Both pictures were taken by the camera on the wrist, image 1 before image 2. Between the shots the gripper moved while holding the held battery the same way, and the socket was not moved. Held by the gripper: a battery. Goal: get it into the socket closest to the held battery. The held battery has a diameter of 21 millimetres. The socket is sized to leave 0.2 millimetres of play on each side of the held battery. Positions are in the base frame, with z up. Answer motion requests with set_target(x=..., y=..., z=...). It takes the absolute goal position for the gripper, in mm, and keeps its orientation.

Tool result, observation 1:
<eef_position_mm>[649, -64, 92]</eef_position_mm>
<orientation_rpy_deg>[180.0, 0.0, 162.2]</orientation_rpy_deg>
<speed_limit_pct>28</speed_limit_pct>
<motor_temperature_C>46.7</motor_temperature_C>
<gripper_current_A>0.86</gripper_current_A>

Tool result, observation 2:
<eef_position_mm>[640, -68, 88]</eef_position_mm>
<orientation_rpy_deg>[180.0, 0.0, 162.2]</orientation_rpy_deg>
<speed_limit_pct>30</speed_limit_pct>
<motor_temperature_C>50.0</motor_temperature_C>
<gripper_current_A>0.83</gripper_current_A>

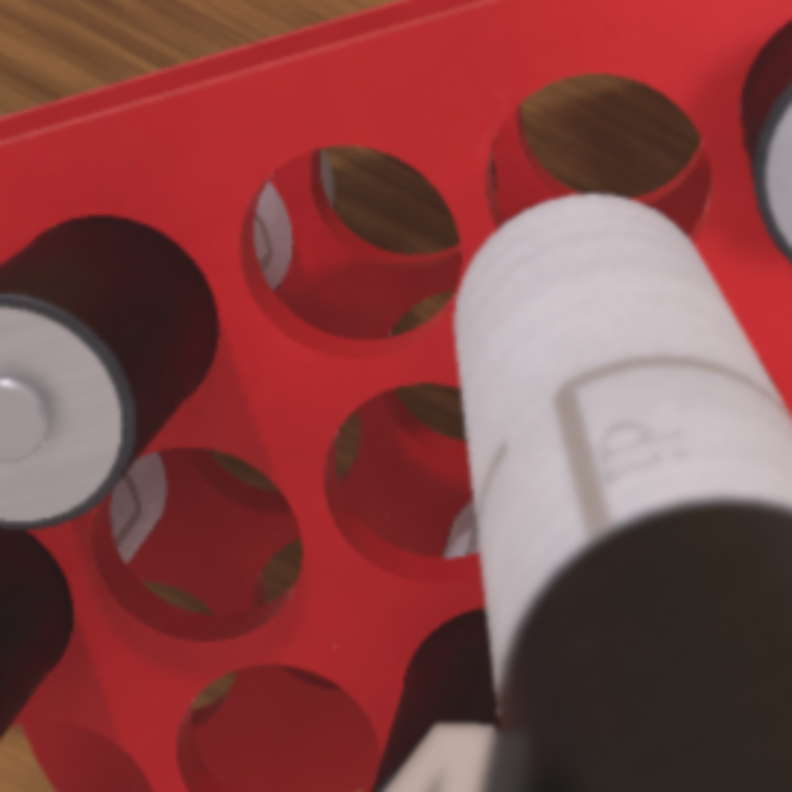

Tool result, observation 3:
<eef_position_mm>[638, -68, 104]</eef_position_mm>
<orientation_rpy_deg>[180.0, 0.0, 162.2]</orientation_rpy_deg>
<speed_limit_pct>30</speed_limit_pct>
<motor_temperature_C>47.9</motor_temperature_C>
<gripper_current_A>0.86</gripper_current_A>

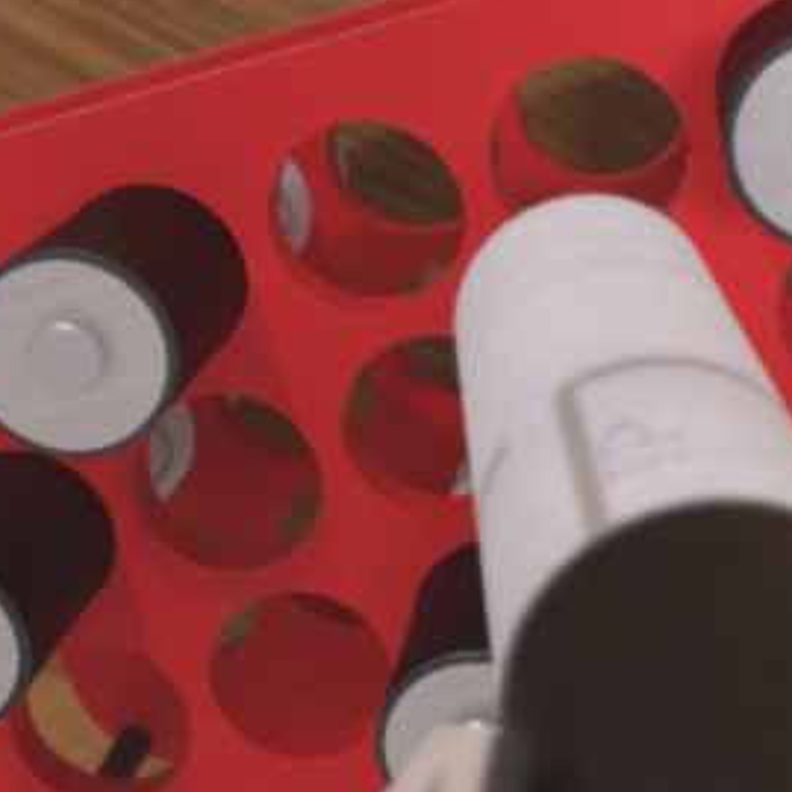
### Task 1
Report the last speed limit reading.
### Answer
30%

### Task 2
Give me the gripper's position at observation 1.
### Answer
[649, -64, 92]
